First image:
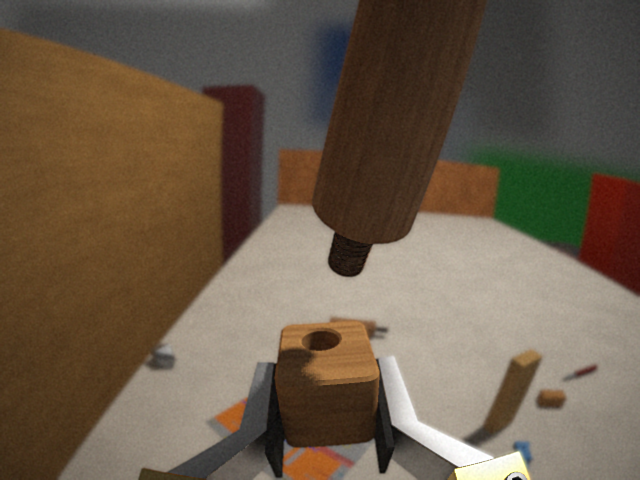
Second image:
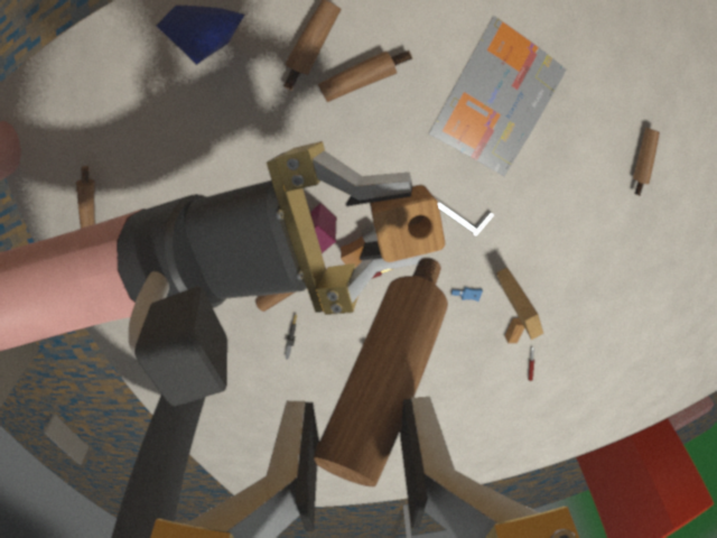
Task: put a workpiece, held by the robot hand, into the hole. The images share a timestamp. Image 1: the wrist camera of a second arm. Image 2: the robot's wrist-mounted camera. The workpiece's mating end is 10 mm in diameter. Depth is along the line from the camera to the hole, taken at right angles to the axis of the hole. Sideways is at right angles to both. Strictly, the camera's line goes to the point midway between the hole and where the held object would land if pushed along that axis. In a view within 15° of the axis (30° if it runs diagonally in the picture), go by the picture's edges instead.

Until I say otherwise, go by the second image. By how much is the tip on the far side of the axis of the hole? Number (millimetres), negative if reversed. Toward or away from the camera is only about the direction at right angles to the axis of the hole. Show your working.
The second image: tip at (429, 265), hole at (420, 227)
The first image: tip at (345, 264), hole at (320, 338)
Let g be the gap along the axis, d the offset away from the second image's camera, and s the offset to the right in the second image
s ≈ -3.5 mm
In the second image it looks 15.3 mm out along the axis: 0.39 g + 0.92 d + 0.03 s = 15.3
In the first image it looks 18.6 mm out along the axis: 0.84 g + 0.13 d + 0.53 s = 18.6
Solving: g = 23.3 mm, d = 6.9 mm
So: 6.9

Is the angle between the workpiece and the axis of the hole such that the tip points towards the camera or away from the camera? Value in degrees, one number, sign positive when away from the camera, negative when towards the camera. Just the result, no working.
-5
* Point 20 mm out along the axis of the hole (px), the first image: (316, 274)
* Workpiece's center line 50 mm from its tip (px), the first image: (405, 66)
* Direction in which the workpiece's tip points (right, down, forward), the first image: [-0.16, 0.72, 0.67]
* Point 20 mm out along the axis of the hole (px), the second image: (429, 244)
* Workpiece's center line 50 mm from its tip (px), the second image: (387, 372)
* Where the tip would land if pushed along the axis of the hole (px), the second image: (419, 243)
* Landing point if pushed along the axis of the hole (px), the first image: (346, 340)

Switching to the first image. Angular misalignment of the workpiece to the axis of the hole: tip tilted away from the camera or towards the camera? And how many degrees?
Away, 28 degrees
